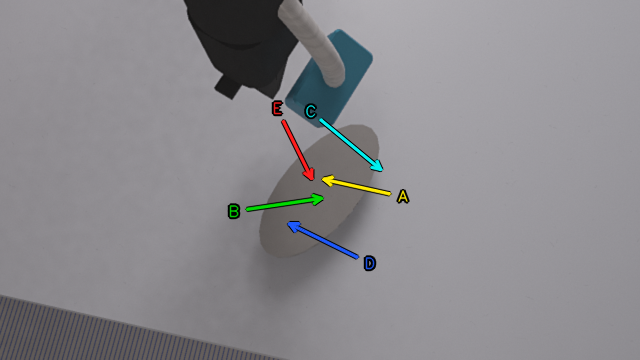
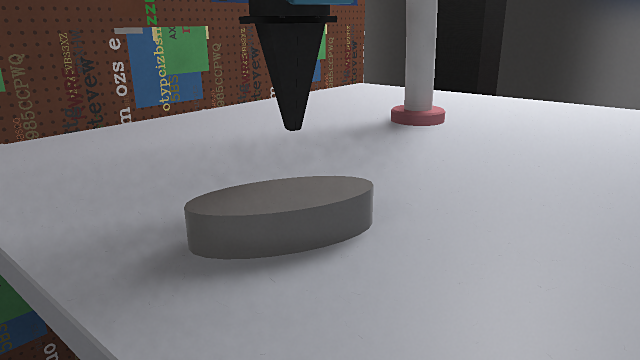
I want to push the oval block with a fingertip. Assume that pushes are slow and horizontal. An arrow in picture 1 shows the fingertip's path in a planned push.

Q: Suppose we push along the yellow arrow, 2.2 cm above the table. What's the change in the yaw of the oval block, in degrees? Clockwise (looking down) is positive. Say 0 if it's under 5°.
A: -11
